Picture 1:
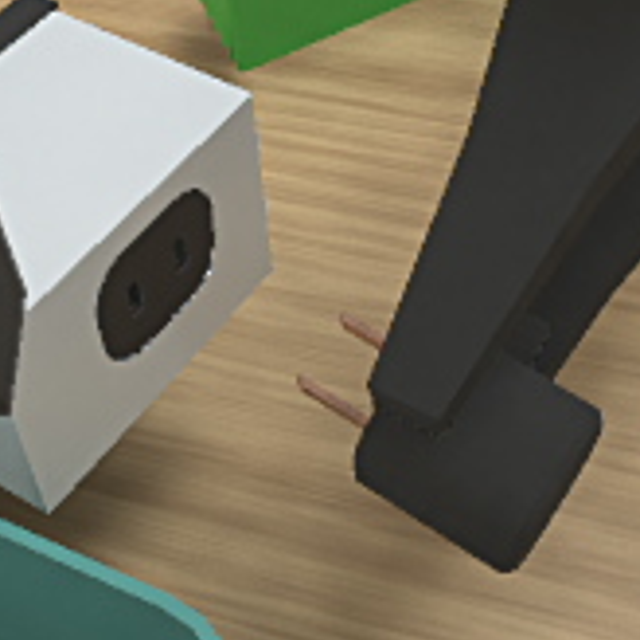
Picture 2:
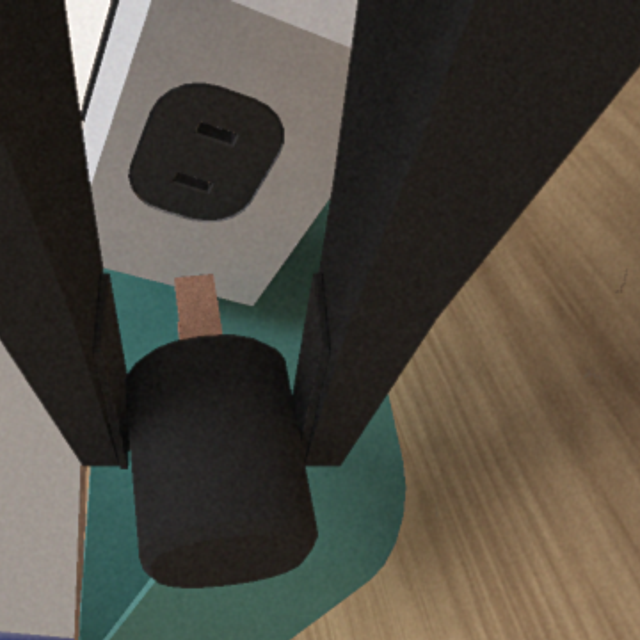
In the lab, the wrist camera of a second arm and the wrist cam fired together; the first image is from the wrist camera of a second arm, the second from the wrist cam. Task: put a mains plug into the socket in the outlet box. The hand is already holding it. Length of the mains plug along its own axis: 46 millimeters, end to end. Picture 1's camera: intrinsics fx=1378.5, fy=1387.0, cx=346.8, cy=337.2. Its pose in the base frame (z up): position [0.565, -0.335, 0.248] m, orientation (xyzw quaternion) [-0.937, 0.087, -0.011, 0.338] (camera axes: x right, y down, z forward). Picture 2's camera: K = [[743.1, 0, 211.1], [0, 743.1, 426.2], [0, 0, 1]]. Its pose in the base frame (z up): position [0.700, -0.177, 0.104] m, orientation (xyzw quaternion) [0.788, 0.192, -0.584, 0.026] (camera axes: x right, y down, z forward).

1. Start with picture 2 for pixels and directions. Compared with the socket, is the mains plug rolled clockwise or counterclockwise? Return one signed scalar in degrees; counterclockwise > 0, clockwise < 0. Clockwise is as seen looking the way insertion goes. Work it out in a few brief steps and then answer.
Across its leading end, its midline runs from (175, 301) to (212, 298)
Matched to the socket, that would run from (176, 297) to (211, 302)
So it's rolled about 21° counterclockwise
=> 21
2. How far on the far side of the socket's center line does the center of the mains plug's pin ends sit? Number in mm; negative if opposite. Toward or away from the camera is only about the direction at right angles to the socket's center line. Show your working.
Picture 2: leading end at (194, 299), socket at (204, 159)
Picture 1: leading end at (321, 350), socket at (159, 275)
Let g be the gap along the axis, d the offset away from picture 2's camera, and s the offset to the right in picture 2
s ≈ -1.2 mm
In picture 2 it looks 22.3 mm out along the axis: 0.66 g + 0.75 d = 22.3
In picture 1 it looks 29.2 mm out along the axis: 0.86 g - 0.11 d + 0.49 s = 29.2
Solving: g = 34.6 mm, d = -0.7 mm
=> -0.7
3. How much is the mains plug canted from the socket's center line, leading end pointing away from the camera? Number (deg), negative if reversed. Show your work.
Leading end at (194, 299)
30 mm back along its center line: (216, 463)
If it were straight, that would be at (190, 459)
The difference has a component of 5.0 px farther from the camera
At about 2.91 px/mm, that's 5.0 / 2.91 = 1.7 mm
Its rear end leans asin(1.7 / 30) = 3° that way, so its leading end points closer to the camera
=> -3
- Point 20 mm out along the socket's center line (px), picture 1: (250, 321)
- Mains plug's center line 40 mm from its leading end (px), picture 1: (528, 478)
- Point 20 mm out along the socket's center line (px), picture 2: (202, 238)
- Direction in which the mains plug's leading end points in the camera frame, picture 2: [-0.12, -0.90, 0.42]
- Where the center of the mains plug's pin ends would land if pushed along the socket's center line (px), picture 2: (198, 156)
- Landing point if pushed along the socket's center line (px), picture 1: (159, 269)
